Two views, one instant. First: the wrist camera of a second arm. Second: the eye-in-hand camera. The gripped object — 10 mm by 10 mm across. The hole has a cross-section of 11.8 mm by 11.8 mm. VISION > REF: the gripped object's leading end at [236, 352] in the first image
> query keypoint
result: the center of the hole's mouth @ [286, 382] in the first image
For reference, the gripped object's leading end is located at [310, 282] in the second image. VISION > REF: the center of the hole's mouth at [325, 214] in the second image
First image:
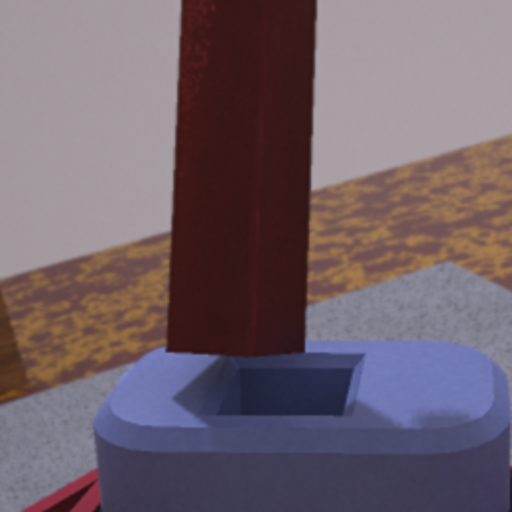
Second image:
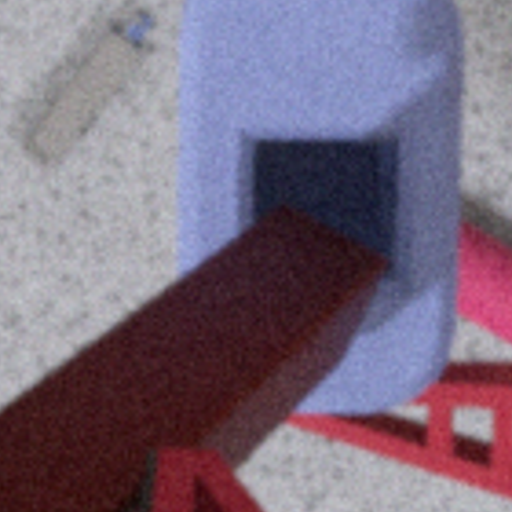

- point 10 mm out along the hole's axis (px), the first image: [282, 284]
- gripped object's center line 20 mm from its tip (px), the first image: [244, 147]
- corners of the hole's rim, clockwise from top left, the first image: [238, 357], [353, 357], [341, 410], [212, 409]
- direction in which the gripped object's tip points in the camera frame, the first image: [-0.02, 1.00, -0.08]
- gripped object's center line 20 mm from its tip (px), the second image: [223, 359]
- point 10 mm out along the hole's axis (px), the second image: [331, 251]
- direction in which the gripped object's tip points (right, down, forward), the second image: [0.36, -0.13, 0.92]
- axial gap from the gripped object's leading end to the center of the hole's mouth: 2.5 mm
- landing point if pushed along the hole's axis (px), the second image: [309, 273]
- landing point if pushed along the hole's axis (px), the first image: [238, 376]
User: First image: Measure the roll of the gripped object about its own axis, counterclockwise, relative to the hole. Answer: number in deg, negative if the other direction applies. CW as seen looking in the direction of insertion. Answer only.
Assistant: -23
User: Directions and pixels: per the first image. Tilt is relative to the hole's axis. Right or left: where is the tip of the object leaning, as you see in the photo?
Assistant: left
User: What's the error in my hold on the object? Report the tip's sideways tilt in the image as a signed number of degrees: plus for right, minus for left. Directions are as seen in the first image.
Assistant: -5°
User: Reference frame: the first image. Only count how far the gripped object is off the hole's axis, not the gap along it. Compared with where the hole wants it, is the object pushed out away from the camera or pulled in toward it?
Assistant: Pushed out
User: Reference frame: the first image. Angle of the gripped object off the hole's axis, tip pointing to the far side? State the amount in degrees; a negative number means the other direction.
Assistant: -19
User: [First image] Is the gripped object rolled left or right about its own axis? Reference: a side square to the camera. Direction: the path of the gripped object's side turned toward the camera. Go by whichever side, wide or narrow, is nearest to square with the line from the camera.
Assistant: left
